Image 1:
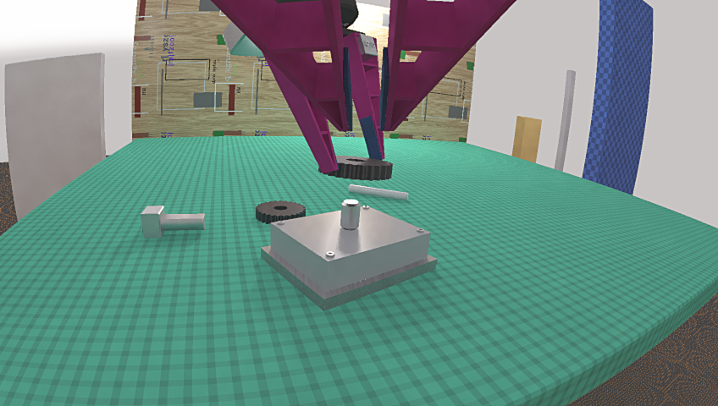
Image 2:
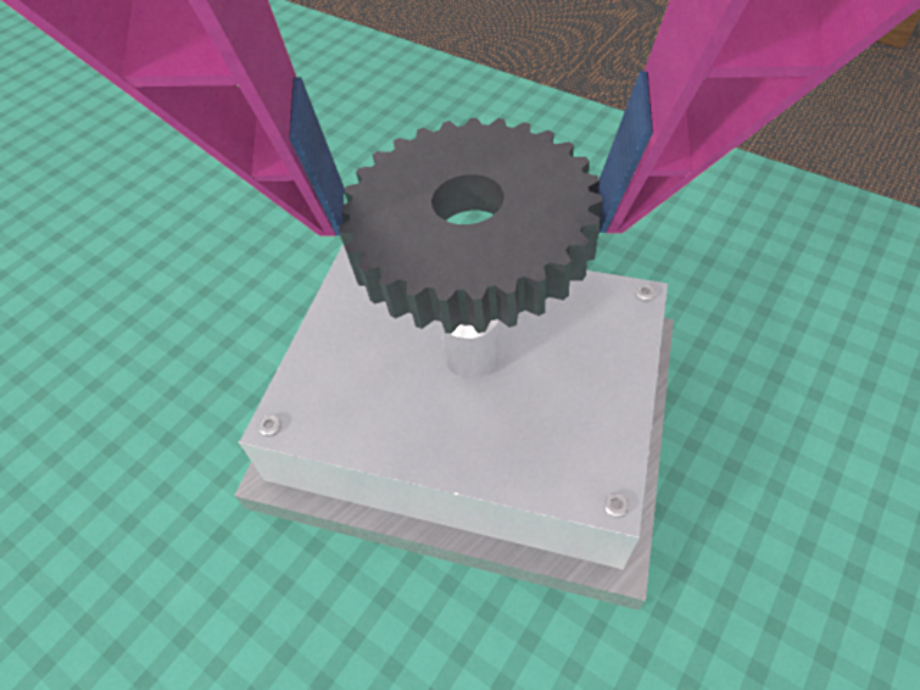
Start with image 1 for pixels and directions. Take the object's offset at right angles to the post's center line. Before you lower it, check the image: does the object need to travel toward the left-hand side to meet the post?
Yes
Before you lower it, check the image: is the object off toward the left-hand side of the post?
No
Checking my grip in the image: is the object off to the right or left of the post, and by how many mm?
Right, 1.2 mm
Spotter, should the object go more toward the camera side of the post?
No
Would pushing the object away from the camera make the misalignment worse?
No
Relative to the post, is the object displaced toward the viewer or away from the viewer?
Toward the viewer
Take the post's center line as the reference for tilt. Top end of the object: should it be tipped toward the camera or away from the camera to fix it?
toward
